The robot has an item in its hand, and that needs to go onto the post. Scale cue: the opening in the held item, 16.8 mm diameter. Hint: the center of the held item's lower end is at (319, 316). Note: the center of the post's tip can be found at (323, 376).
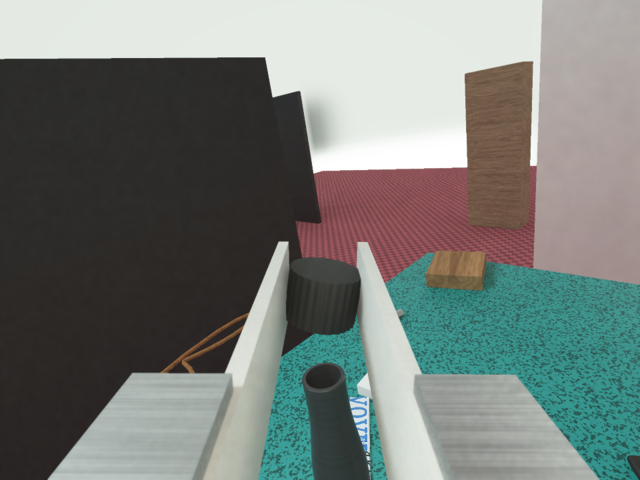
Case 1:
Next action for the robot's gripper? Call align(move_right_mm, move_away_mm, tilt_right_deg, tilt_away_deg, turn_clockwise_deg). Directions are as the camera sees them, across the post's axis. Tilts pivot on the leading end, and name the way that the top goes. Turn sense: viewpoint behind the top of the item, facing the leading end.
align(-2.3, 3.4, -17, -2, 0)
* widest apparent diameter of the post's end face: 43 px
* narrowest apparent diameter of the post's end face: 29 px
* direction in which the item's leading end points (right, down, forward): [-0.14, 0.96, 0.26]
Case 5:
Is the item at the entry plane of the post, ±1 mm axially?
no
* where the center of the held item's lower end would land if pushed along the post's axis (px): (331, 381)
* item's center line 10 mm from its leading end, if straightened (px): (314, 287)
